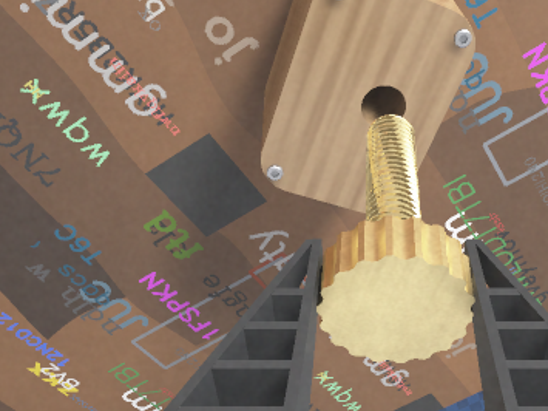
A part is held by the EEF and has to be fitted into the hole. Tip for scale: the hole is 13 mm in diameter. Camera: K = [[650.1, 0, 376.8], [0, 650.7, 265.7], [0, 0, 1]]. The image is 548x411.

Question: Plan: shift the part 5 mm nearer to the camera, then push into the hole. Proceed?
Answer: No. That move goes the wrong way. Swing the part's rear end 8° to the right and 4° nearer to the camera, pivoting on its tip. Shift the part 5 mm further from the camera. Then guide it straight in.
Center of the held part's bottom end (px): (390, 134)
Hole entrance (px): (383, 107)
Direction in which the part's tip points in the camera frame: [0.00, -0.69, 0.73]
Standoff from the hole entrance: 27 mm
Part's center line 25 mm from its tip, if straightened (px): (405, 186)
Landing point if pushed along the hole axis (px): (378, 90)
